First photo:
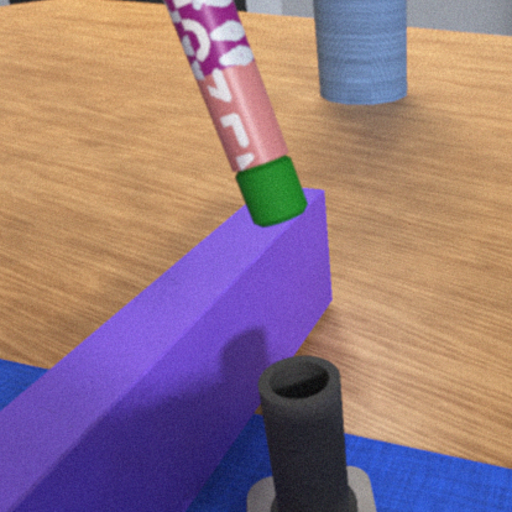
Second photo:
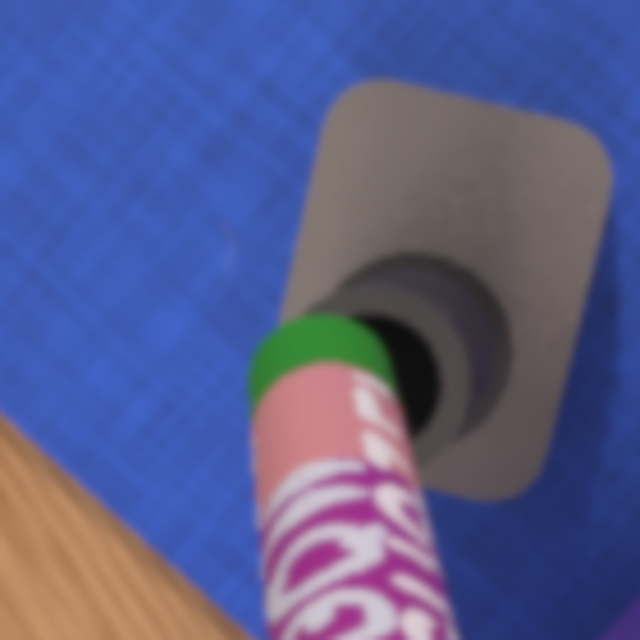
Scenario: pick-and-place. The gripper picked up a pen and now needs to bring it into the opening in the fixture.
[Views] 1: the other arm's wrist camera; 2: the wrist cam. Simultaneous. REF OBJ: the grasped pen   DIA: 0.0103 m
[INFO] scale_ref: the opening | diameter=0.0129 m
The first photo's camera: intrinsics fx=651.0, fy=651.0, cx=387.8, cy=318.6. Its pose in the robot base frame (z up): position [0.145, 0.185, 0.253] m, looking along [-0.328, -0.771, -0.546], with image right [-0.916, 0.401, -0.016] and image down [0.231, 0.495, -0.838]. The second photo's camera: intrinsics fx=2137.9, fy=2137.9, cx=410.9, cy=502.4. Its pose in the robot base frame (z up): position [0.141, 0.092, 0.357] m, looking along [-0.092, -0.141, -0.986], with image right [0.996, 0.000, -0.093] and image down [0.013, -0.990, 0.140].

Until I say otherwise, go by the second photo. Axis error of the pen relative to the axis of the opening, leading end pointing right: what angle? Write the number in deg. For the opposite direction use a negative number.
-10.9

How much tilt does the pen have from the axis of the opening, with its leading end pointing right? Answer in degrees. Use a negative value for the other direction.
-10.9

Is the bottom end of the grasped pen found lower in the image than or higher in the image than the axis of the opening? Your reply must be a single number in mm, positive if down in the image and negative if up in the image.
-3.9

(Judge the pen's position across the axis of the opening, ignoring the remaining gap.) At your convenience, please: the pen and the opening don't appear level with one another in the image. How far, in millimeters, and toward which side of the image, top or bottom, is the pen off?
Toward the top, 3.9 mm

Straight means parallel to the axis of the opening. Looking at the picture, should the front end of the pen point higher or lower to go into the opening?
lower

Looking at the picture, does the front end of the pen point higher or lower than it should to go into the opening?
higher

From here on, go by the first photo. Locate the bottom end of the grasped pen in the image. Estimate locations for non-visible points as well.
(282, 218)

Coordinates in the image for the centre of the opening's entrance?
(299, 379)

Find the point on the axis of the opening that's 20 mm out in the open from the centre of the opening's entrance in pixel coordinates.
(290, 300)

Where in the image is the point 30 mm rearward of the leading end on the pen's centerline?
(215, 44)

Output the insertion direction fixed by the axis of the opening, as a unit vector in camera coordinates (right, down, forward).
[0.02, 0.84, 0.55]

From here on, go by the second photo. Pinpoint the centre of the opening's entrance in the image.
(371, 383)

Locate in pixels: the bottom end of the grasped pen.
(318, 376)

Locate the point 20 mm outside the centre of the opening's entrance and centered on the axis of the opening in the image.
(343, 405)

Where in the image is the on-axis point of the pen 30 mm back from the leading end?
(349, 565)

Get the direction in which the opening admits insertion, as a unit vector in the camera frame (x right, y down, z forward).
[0.09, -0.14, 0.99]

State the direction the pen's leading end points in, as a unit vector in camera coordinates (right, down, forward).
[-0.10, -0.43, 0.90]

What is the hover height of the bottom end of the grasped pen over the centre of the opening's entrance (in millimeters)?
39.4 mm

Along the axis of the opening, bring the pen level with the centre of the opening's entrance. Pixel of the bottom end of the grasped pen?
(377, 340)

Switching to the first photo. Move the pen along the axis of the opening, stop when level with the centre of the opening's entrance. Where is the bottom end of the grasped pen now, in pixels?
(302, 391)

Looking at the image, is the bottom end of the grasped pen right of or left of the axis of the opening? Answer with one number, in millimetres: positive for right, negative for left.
0.3
